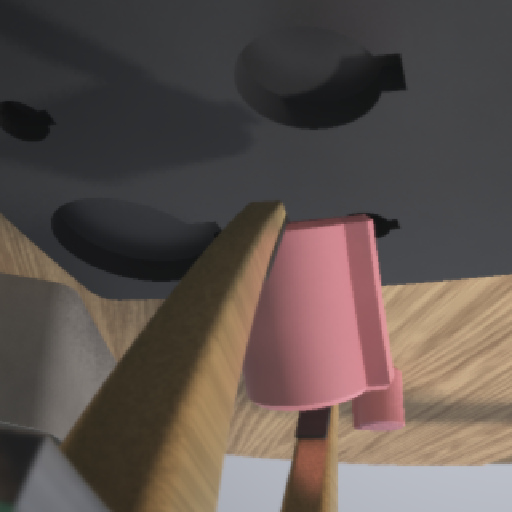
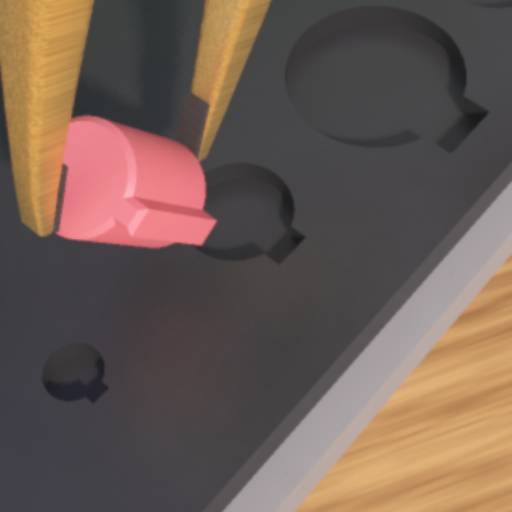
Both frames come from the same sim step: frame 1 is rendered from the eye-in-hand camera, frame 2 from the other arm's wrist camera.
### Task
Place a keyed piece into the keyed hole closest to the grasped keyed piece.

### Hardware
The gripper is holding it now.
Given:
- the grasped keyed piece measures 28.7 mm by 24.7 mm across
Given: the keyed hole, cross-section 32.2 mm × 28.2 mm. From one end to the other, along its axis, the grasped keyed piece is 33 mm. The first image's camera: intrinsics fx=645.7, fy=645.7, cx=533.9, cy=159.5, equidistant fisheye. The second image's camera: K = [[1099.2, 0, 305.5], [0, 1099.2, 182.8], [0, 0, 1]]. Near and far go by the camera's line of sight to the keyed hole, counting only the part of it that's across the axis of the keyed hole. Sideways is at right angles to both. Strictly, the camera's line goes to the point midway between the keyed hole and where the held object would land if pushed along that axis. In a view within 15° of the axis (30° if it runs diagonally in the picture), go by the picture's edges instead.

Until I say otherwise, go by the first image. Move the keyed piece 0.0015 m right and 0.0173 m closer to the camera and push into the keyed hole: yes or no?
No. Tilt the keyed piece's tail end 11° left and 30° closer to the camera, pivoting on its leading end. Then make that move, and push it straight in.
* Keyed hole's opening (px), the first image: [308, 82]
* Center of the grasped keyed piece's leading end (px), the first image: [285, 223]
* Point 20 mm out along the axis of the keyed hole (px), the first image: [298, 172]
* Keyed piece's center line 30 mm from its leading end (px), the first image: [308, 378]
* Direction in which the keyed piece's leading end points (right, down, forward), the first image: [-0.12, -0.99, 0.04]
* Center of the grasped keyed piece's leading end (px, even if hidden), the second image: [158, 193]
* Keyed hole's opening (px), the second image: [236, 210]
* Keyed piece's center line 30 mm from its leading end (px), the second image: [86, 178]
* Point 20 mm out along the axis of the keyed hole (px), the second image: [229, 164]
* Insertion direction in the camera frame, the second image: [0.03, 0.55, 0.84]
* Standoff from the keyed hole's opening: 0.0200 m
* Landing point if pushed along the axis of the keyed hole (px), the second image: [170, 238]
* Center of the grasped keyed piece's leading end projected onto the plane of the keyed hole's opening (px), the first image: [293, 137]
